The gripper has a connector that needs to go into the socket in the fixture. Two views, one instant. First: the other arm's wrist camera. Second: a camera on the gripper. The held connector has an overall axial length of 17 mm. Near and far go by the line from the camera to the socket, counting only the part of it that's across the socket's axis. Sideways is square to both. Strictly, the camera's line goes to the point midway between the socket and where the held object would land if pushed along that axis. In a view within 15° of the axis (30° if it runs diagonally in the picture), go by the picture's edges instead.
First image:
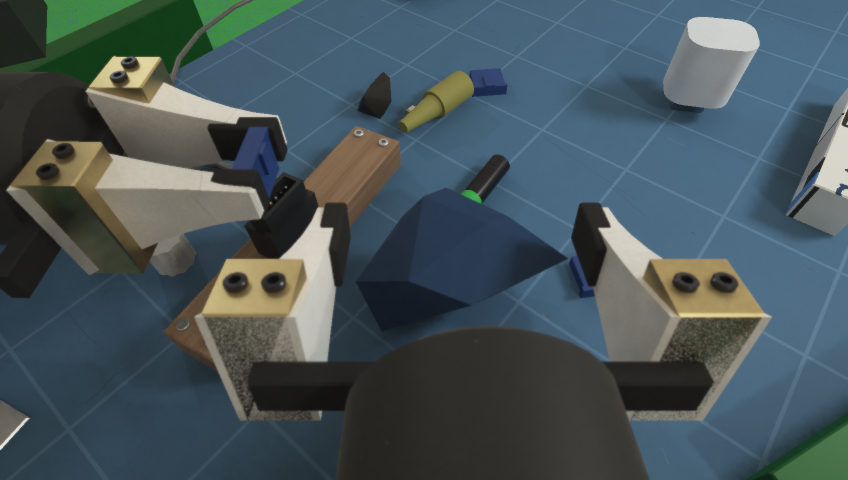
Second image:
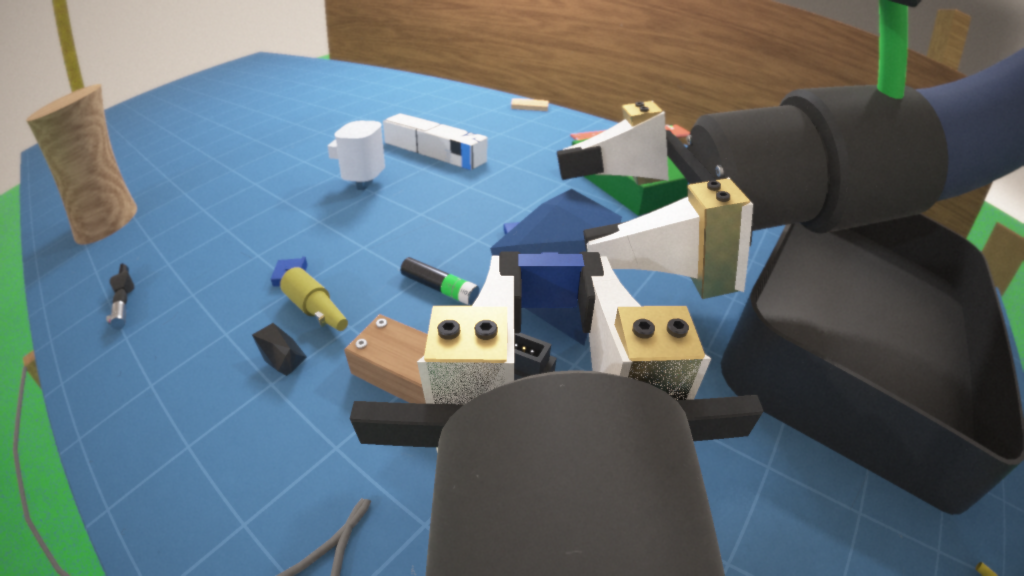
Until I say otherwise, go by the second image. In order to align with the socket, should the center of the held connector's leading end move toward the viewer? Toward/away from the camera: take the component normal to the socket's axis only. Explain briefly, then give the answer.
The second image: leading end at (548, 302), socket at (516, 342)
The first image: leading end at (265, 186), socket at (274, 194)
Let g be the gap along the axis, d the offset away from the second image's camera, and s the offset to the right in the second image
s ≈ 9.4 mm
In the second image it looks 13.2 mm out along the axis: 0.7 g + 0.72 d - 0.03 s = 13.2
In the first image it looks 3.5 mm out along the axis: 0.71 g - 0.39 d - 0.59 s = 3.5
Solving: g = 15.0 mm, d = 4.1 mm
Answer: yes

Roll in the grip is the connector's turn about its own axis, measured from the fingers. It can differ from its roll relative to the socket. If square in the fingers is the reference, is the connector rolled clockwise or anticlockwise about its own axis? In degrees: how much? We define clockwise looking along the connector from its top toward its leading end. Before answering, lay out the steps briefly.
Across its leading end, its midline runs from (520, 302) to (576, 302)
Square in the fingers, that would run from (520, 302) to (576, 302)
So it's rolled about 0°
Answer: 0°

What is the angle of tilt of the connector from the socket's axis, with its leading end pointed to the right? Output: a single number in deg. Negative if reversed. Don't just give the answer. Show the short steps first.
Leading end at (548, 302)
10 mm back along its center line: (549, 278)
If it were straight, that would be at (551, 278)
The difference has a component of 1.1 px to the left
At about 3.24 px/mm, that's 1.1 / 3.24 = 0.3 mm
Its top leans asin(0.3 / 10) = 2° that way, so its leading end points to the right
Answer: 2

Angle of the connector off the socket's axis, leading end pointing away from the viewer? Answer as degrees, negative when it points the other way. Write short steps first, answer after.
Leading end at (548, 302)
10 mm back along its center line: (549, 278)
If it were straight, that would be at (551, 278)
The difference has a component of 0.1 px toward the viewer
At about 2.0 px/mm, that's 0.1 / 2.0 = 0.0 mm
Its top leans asin(0.0 / 10) = 0° that way
Answer: 0

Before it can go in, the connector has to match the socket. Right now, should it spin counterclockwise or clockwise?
clockwise

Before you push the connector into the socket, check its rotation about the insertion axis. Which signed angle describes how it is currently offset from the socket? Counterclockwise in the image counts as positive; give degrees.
+26°

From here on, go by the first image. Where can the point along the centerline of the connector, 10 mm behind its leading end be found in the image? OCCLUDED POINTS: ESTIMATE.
(256, 164)

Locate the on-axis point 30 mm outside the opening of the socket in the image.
(249, 132)

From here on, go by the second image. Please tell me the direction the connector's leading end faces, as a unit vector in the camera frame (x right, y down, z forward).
[0.00, 0.77, 0.64]

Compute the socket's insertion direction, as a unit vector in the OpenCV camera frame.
[-0.04, 0.77, 0.64]

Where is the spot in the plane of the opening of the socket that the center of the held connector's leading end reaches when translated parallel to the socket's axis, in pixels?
(544, 335)

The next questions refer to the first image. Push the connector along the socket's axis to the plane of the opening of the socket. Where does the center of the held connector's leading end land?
(277, 215)
